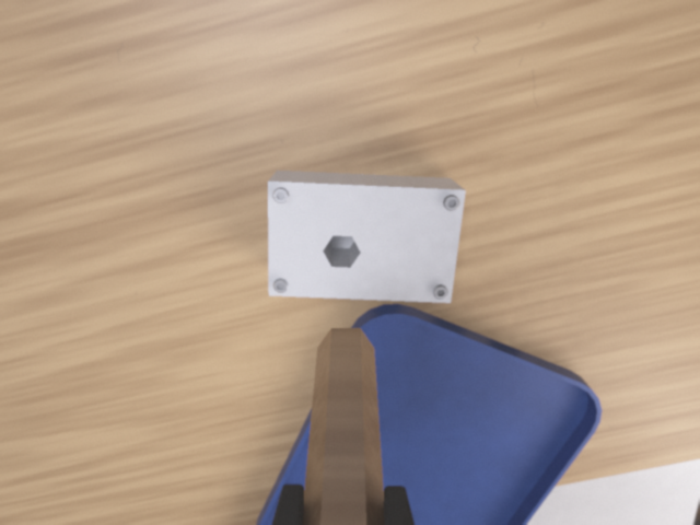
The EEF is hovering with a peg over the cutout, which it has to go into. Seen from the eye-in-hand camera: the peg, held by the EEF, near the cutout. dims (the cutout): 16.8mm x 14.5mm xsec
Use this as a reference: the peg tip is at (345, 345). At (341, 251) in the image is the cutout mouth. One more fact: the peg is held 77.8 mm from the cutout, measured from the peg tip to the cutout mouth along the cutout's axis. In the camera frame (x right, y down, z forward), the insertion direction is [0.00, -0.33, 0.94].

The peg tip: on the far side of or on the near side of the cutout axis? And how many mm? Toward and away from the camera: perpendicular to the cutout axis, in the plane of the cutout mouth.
1.8 mm to the far side
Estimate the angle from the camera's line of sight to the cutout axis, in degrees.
19
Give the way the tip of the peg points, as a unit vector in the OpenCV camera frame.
[0.01, -0.50, 0.87]
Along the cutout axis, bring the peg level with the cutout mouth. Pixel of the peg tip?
(344, 255)
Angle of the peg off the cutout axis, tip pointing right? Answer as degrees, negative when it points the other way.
1
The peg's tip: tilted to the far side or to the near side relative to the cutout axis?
Near side
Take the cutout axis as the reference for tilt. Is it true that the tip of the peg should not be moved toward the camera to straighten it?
Yes
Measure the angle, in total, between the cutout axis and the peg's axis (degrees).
11
